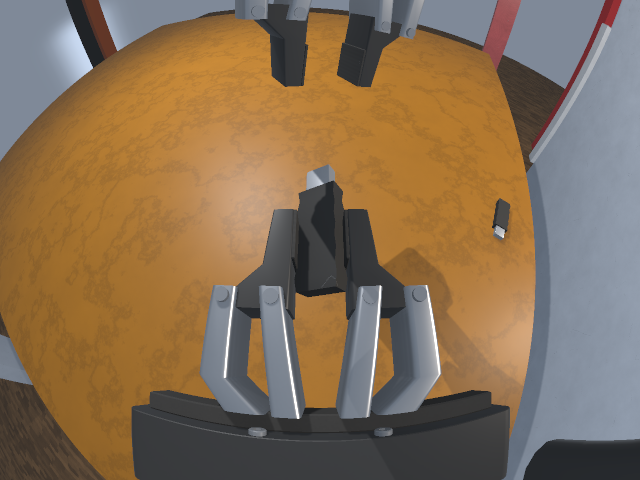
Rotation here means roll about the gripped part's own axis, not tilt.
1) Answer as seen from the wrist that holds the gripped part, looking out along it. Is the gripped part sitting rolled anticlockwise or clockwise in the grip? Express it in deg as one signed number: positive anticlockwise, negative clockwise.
30.1

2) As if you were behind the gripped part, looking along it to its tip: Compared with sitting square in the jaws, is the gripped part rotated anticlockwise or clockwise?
anticlockwise

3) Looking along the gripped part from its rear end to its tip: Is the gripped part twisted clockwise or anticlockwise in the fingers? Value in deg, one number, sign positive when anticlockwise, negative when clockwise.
30.1

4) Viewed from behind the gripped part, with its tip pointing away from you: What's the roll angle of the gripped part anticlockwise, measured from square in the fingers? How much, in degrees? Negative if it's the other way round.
30.1
